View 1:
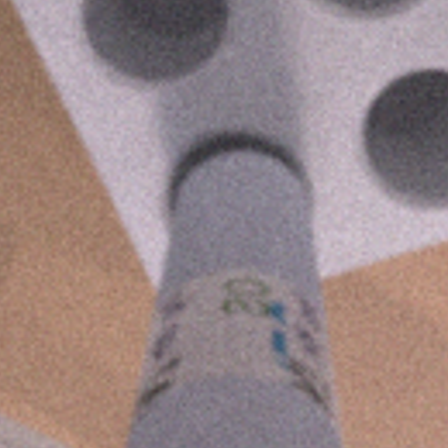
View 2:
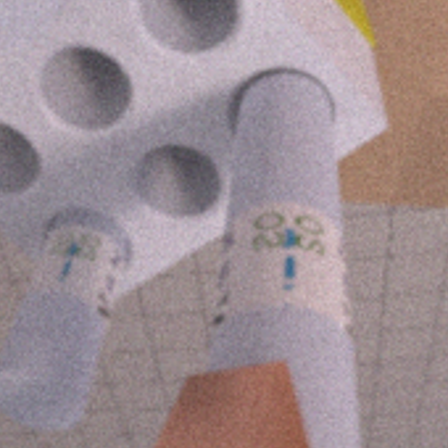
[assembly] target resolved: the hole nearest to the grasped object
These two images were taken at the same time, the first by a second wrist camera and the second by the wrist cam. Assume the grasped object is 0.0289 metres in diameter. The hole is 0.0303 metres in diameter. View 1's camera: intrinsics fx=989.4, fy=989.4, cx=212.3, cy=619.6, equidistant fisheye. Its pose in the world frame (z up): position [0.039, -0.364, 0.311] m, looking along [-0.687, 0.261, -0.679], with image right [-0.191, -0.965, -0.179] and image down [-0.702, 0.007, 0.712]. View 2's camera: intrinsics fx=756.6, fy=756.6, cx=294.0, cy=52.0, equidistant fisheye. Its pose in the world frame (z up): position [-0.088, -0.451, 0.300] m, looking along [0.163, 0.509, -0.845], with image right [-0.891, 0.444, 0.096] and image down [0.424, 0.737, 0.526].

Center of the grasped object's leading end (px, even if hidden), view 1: x=242, y=213
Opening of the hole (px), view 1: x=235, y=201
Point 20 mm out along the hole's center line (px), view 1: x=234, y=232
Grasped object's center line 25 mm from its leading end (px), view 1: x=241, y=254
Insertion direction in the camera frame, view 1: [0.04, -0.68, 0.73]
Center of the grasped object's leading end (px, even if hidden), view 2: x=285, y=112
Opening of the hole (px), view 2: x=281, y=114
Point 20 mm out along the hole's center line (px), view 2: x=280, y=148
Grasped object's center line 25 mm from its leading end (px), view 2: x=284, y=156
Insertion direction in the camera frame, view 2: [0.00, -0.42, 0.91]
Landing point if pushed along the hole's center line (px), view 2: x=285, y=109
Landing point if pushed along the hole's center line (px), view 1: x=242, y=209
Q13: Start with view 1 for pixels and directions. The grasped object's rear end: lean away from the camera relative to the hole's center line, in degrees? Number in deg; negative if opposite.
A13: 0
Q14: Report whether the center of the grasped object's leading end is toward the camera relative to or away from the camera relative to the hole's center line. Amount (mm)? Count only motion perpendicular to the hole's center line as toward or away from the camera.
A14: Away, 1.9 mm
